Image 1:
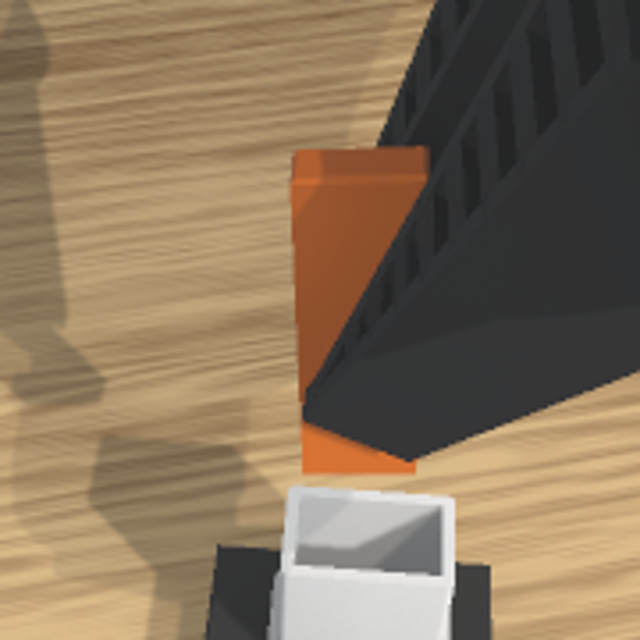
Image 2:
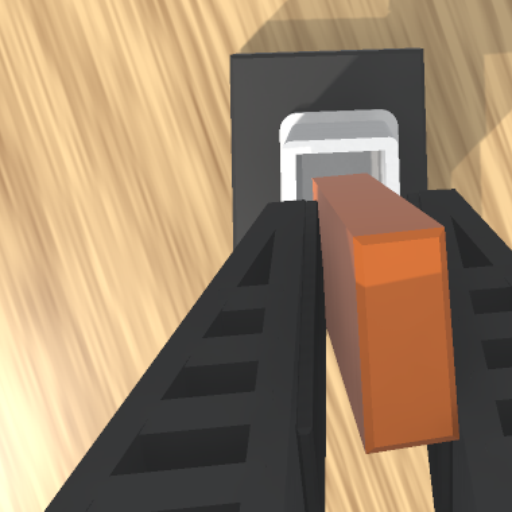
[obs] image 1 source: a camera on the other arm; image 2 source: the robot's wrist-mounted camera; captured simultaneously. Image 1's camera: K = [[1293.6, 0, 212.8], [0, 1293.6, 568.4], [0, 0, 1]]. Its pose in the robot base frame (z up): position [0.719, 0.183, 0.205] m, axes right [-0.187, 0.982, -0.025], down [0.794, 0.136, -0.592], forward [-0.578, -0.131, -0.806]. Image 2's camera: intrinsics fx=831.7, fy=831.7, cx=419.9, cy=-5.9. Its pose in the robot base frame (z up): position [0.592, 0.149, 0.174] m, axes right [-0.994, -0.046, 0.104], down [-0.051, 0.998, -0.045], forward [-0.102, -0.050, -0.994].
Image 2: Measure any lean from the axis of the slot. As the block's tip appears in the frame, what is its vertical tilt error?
Tip tilted down
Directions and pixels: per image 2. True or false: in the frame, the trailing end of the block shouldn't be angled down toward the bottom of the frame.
False
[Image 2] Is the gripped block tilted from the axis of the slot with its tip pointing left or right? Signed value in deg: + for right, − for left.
-5
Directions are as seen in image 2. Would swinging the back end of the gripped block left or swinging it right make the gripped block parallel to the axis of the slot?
left
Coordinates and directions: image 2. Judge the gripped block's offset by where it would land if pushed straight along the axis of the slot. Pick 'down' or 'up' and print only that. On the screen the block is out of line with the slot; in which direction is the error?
up
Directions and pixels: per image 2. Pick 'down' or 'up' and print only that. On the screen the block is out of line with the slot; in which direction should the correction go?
down
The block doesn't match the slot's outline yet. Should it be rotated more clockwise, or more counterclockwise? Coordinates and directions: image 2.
It should be rotated more clockwise.
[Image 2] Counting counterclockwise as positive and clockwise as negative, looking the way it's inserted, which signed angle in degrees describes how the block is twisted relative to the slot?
2°
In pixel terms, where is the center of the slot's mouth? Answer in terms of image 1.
(369, 534)
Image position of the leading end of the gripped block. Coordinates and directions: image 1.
(359, 459)
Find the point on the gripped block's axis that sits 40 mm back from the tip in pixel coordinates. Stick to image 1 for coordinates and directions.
(359, 230)
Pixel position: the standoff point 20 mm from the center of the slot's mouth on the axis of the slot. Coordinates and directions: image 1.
(379, 452)
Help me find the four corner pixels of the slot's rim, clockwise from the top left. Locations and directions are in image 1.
(300, 495), (443, 505), (442, 576), (293, 564)
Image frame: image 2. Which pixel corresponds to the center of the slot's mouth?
(342, 226)
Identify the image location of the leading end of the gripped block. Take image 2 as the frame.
(342, 236)
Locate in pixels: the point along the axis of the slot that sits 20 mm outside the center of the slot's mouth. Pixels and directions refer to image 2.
(344, 260)
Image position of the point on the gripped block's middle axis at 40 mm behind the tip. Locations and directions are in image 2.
(388, 309)
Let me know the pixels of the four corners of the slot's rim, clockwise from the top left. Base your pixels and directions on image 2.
(295, 154), (385, 150), (389, 297), (298, 303)
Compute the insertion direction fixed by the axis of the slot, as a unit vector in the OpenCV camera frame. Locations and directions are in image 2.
[-0.10, 0.05, 0.99]
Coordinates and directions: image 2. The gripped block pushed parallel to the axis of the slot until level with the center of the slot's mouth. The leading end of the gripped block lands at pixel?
(341, 208)
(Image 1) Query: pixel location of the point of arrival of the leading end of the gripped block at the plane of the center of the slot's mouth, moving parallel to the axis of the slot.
(352, 534)
